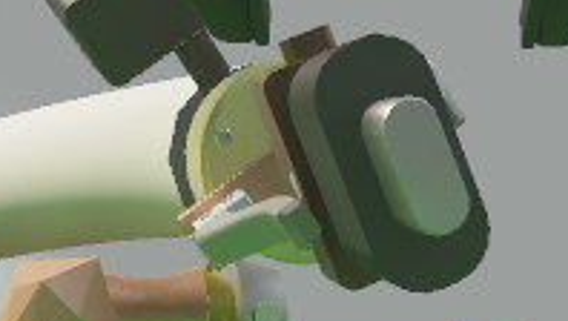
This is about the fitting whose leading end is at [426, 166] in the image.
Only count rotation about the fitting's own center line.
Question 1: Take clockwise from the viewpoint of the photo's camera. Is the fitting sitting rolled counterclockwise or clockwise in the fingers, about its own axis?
clockwise
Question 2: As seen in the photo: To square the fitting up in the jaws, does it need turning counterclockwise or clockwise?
counterclockwise
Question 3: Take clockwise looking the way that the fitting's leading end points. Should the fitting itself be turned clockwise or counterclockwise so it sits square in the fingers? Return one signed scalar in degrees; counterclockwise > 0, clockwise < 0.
-14.9
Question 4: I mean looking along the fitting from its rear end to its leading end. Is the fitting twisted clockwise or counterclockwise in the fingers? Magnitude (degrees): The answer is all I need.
counterclockwise, 14.9°
